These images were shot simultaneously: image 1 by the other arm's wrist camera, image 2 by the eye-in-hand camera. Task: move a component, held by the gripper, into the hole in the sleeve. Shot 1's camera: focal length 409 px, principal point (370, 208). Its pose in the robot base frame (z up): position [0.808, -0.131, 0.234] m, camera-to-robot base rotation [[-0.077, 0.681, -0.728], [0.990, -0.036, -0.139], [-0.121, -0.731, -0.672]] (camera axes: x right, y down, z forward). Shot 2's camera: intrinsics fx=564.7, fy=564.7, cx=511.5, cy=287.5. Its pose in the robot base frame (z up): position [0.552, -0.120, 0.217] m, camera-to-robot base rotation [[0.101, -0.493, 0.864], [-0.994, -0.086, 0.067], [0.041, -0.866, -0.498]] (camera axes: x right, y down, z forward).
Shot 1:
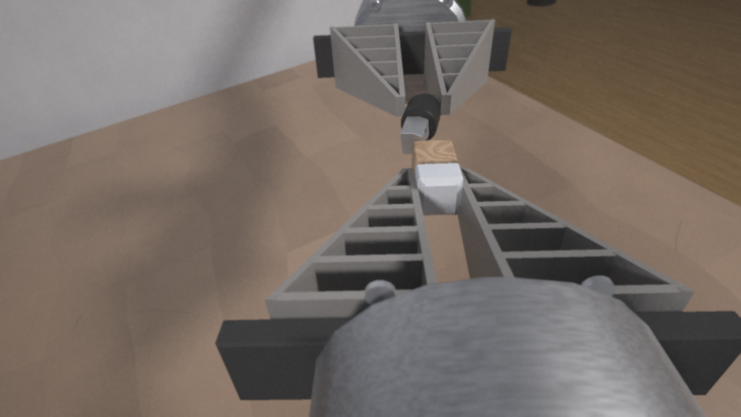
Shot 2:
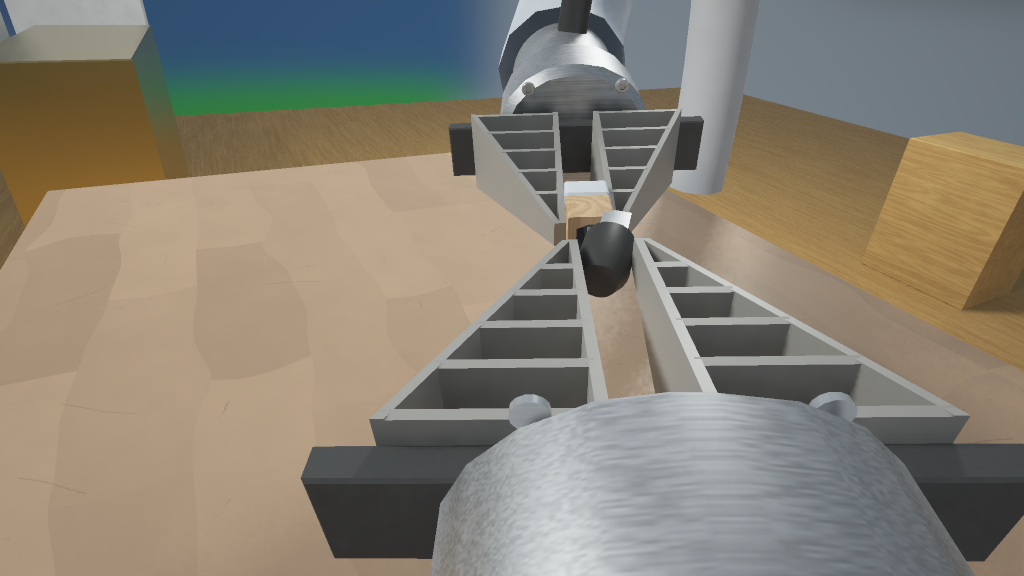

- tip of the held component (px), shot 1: (412, 144)
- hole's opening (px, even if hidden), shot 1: (431, 158)
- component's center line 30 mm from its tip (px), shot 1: (426, 103)
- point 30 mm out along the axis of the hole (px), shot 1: (422, 120)
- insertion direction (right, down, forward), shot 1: [-0.01, 0.60, -0.80]
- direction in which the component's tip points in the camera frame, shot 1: [-0.25, 0.63, -0.74]
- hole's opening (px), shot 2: (590, 238)
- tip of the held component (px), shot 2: (615, 223)
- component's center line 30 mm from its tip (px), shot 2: (599, 281)
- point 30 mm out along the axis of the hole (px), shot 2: (601, 304)
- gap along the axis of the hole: 1.1 mm
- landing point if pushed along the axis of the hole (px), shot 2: (615, 221)
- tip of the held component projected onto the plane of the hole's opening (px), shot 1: (412, 145)
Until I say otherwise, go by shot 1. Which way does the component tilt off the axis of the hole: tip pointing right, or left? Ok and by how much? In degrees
left, 14.5 degrees
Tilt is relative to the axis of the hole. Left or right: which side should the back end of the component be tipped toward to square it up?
Left
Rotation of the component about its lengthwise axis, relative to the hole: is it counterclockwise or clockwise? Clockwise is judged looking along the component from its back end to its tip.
clockwise
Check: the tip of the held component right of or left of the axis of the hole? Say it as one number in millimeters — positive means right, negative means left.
-5.2
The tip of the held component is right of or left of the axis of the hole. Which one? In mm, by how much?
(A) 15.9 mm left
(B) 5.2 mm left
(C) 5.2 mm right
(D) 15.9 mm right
B
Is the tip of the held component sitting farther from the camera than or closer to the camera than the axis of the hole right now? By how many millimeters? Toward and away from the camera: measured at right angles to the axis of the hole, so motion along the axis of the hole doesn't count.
closer, 6.2 mm
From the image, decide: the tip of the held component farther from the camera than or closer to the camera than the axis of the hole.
closer
